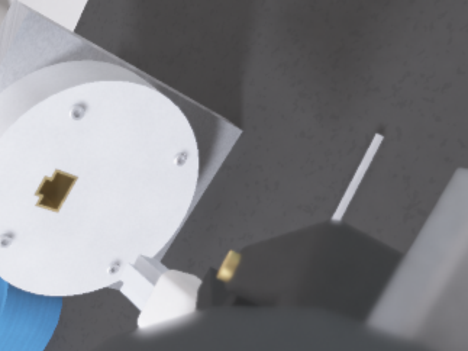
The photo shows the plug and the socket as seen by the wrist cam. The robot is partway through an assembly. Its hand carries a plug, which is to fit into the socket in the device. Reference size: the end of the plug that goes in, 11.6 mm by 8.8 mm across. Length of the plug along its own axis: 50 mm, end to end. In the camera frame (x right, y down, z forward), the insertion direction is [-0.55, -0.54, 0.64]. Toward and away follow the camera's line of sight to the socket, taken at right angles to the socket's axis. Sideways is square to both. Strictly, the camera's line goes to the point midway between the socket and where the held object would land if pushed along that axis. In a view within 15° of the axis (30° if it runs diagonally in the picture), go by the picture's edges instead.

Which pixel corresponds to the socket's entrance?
(56, 191)
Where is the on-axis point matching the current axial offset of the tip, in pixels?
(119, 268)
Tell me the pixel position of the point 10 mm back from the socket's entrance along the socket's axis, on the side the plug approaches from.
(69, 207)
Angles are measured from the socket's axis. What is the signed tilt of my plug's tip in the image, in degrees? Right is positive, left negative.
-6°
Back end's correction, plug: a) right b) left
b
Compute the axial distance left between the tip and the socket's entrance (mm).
43.8 mm
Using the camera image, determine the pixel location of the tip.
(137, 274)
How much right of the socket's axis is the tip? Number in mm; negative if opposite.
2.9
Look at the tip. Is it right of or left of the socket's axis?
Right
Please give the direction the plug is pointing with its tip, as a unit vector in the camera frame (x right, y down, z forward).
[-0.61, -0.44, 0.66]
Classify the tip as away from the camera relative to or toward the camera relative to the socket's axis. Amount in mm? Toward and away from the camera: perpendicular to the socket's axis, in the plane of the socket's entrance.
Away, 6.3 mm
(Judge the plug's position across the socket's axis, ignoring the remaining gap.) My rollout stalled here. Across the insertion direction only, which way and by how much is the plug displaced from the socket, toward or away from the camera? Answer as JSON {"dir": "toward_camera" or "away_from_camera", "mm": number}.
{"dir": "away_from_camera", "mm": 6.3}
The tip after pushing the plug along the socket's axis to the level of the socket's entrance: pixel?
(74, 197)
